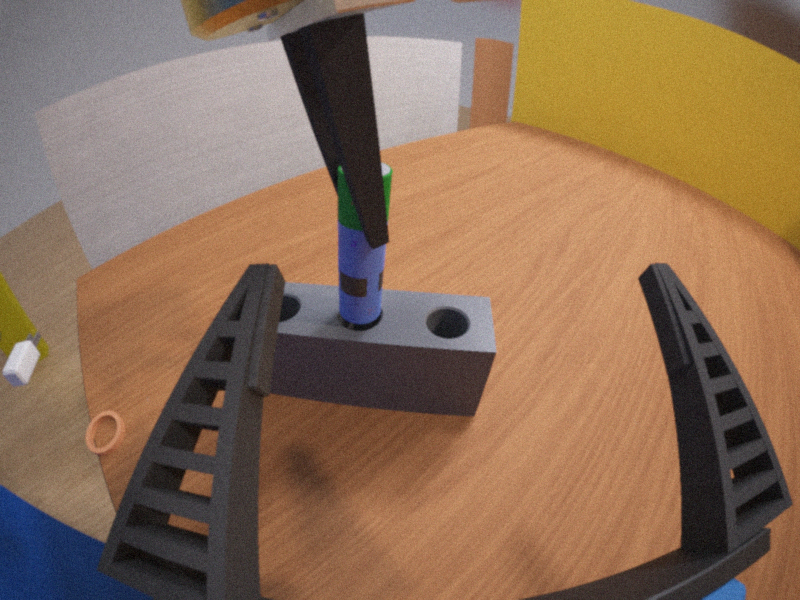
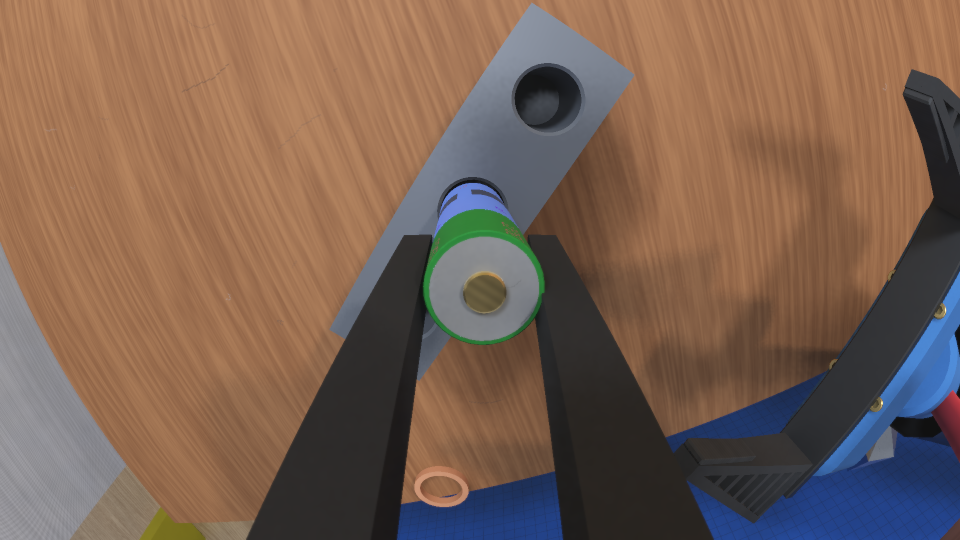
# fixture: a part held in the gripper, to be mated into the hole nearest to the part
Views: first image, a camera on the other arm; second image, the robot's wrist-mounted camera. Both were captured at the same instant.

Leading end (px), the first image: [359, 309]
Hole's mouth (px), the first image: [360, 314]
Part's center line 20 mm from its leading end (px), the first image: [360, 273]
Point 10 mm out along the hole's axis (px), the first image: [358, 297]
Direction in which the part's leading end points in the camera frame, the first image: [-0.09, 0.74, 0.66]
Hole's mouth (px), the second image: [472, 212]
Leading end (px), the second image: [472, 214]
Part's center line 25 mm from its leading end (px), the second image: [475, 233]
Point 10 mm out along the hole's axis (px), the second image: [471, 221]
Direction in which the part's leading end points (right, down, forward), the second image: [-0.04, -0.29, 0.96]
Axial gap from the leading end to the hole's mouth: 3.1 mm
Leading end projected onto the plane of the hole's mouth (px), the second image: [473, 212]
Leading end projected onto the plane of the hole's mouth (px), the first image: [360, 314]

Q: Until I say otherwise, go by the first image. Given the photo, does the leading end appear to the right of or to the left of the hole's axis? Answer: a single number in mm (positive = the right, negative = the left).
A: +0.1

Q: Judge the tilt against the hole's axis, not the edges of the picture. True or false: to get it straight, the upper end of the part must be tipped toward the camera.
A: False

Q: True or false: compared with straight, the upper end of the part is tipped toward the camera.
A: True

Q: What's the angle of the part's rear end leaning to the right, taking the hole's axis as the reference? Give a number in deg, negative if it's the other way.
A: +5

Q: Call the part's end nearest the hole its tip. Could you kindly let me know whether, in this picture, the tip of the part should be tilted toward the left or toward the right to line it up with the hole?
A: The tip should be tilted toward the right.
